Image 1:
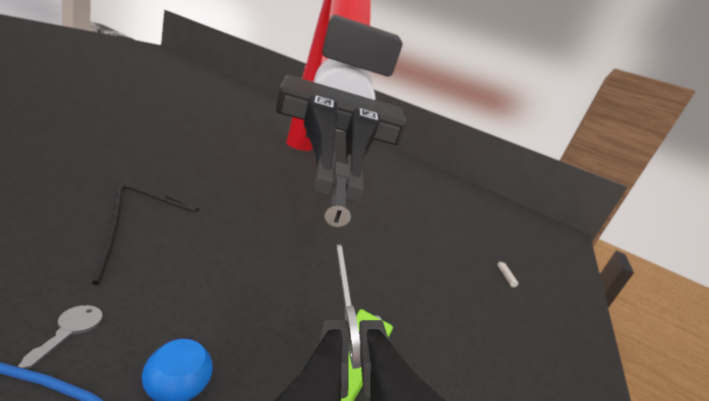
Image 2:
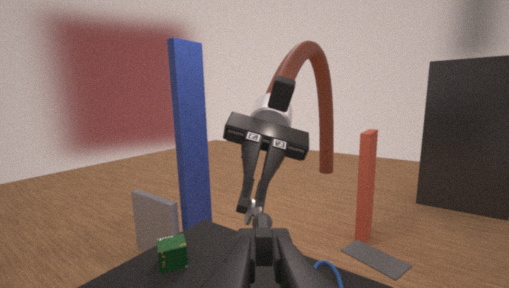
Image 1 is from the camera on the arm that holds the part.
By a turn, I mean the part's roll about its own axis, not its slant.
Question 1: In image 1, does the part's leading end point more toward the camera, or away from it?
Away
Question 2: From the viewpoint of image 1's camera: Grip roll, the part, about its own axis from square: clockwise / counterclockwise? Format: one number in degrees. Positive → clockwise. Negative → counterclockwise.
1
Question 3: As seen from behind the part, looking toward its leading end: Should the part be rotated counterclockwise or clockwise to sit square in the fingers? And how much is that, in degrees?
1° counterclockwise
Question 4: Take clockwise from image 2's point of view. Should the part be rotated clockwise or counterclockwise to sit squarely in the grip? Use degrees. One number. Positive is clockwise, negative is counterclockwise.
1
